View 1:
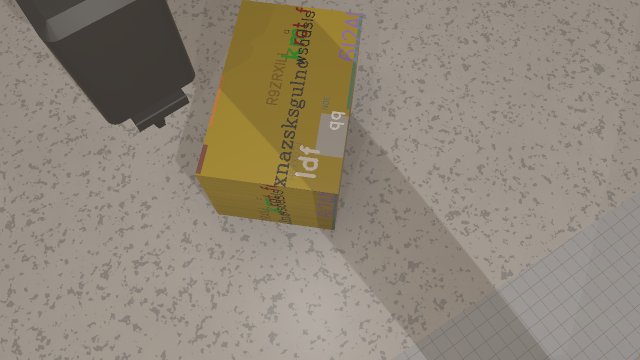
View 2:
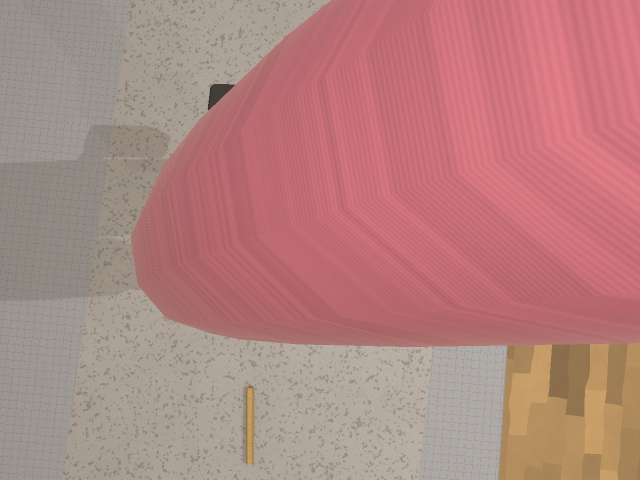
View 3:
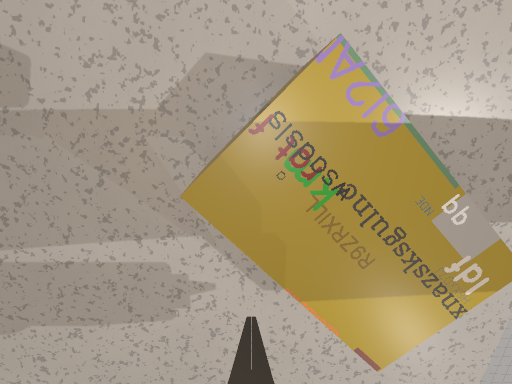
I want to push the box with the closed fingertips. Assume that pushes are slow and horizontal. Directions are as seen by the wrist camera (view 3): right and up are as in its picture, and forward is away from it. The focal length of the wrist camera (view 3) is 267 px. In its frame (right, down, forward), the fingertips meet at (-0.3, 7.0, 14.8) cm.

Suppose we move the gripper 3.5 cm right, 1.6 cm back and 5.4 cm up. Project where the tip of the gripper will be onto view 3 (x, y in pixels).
(322, 225)

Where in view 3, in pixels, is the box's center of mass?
(337, 207)

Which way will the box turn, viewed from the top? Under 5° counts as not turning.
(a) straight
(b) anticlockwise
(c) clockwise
a
